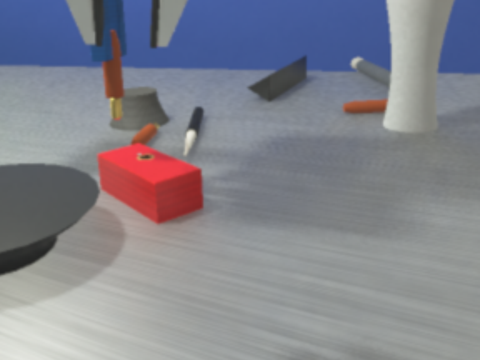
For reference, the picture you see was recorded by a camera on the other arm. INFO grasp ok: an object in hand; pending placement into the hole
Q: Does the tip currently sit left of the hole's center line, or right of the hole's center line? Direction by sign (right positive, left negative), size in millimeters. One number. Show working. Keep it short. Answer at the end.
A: Tip at (117, 118), hole at (145, 157)
Gap along the axis ≈ 20.5 mm
Pushed straight in, it lands at (120, 157)
Its miss has a component of 24.9 px left
Scale that way ≈ 2.0 px/mm
Offset = 24.9 / 2.0 = 12.4 mm
Answer: -12.4
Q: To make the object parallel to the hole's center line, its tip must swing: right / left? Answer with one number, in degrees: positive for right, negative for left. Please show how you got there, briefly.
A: Tip at (117, 118)
20 mm back along its center line: (113, 78)
If it were straight, that would be at (113, 78)
The difference has a component of 0.0 px left
At about 2.09 px/mm, that's 0.0 / 2.09 = 0.0 mm
Its upper end leans asin(0.0 / 20) = 0° that way
Answer: 0
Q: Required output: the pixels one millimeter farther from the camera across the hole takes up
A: 0.7
